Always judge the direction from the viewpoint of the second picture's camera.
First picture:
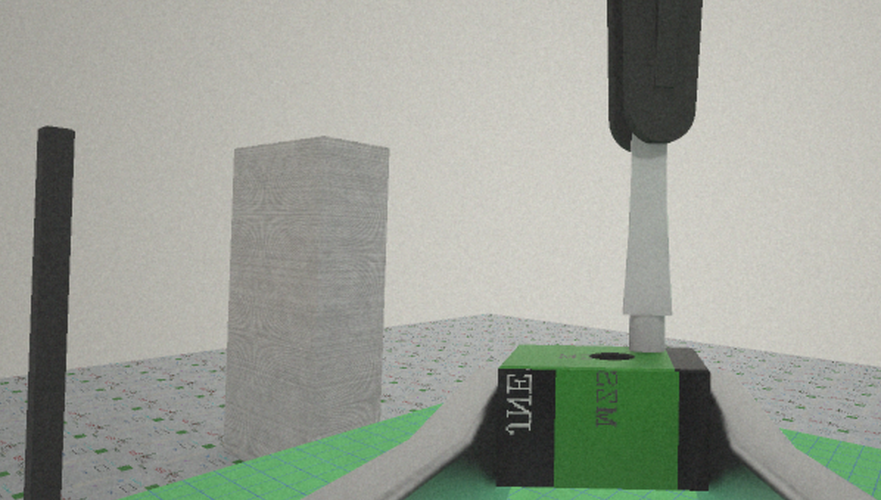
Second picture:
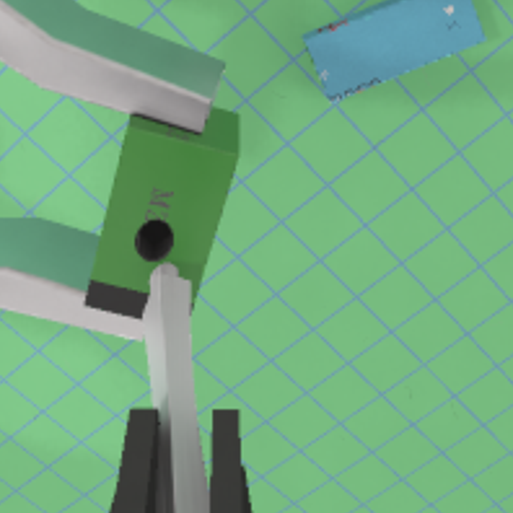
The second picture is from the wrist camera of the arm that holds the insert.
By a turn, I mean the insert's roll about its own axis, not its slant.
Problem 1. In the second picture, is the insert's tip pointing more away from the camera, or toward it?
Away
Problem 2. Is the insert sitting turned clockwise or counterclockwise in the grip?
Clockwise
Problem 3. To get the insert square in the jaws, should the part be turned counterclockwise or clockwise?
Counterclockwise
